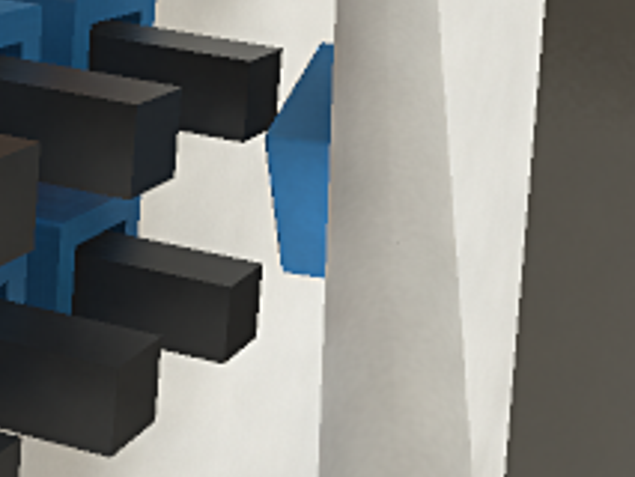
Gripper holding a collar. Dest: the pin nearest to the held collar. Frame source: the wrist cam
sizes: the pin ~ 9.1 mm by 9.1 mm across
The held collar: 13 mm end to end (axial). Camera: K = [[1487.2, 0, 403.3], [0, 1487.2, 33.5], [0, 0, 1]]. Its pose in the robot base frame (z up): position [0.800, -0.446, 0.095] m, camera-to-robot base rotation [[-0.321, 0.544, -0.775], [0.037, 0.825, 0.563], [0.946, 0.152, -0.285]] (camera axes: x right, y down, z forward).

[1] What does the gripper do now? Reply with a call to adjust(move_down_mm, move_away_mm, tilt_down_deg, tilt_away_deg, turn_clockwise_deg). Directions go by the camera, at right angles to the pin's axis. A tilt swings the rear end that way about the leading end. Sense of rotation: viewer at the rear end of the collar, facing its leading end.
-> adjust(-5.8, -1.9, 3, -1, 23)
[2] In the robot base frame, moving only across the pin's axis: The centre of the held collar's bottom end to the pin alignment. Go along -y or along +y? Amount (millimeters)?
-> -y, 5.7 mm
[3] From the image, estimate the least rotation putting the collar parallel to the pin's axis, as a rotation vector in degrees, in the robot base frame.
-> [-2, 3, 0]
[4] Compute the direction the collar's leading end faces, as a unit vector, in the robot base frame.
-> [0.05, 0.03, -1.00]
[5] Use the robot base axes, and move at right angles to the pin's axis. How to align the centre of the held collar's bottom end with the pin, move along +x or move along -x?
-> -x
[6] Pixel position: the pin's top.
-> (263, 94)
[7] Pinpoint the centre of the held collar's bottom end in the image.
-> (301, 155)
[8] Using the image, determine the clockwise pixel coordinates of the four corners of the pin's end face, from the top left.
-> (250, 61), (282, 48), (275, 126), (243, 143)
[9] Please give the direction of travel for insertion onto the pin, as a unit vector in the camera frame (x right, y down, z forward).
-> [-0.95, -0.15, 0.28]
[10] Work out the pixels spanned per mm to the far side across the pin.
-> 3.3
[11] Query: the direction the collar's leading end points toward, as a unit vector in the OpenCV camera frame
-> [-0.96, -0.10, 0.26]
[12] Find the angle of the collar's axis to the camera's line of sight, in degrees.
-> 71 degrees
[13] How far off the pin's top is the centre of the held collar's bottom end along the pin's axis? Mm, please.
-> 5.0 mm
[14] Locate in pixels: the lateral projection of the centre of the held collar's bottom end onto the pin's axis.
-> (305, 102)
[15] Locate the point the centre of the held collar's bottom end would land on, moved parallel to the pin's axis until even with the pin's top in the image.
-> (259, 147)
